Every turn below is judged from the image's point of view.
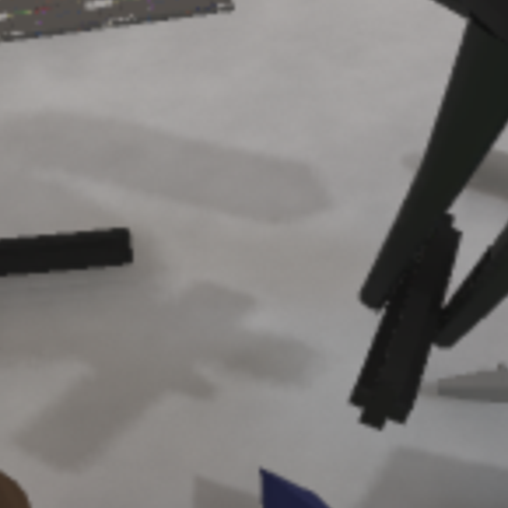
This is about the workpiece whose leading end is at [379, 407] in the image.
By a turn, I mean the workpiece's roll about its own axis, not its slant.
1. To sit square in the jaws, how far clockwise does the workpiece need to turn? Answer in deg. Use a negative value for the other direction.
10

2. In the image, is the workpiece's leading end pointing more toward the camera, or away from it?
toward
